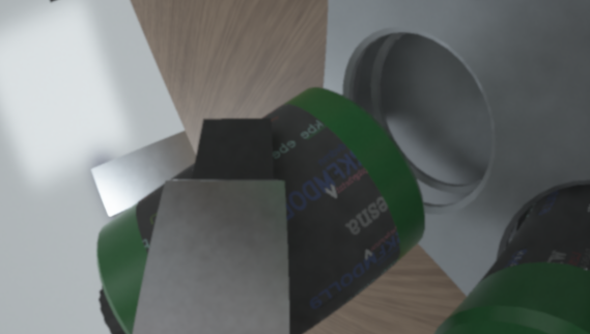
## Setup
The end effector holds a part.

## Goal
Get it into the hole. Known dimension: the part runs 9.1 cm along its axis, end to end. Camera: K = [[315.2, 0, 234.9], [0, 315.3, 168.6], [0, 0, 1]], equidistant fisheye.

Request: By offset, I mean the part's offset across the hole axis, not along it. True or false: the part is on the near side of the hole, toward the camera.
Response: False
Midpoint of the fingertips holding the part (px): (243, 208)
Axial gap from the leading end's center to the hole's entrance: 24 mm
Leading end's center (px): (359, 167)
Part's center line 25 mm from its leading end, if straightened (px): (299, 200)
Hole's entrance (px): (407, 126)
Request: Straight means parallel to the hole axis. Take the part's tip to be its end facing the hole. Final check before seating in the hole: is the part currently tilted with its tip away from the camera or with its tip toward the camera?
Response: It is tilted with its tip 13.4° toward the camera.
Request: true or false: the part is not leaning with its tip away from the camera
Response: true
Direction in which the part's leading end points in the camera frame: [0.83, -0.56, 0.06]
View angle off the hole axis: 42.7 degrees
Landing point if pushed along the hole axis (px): (403, 143)
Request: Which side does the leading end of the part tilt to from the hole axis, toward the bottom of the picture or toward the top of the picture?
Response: Up
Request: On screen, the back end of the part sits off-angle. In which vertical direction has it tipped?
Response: Down
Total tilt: 15.8 degrees
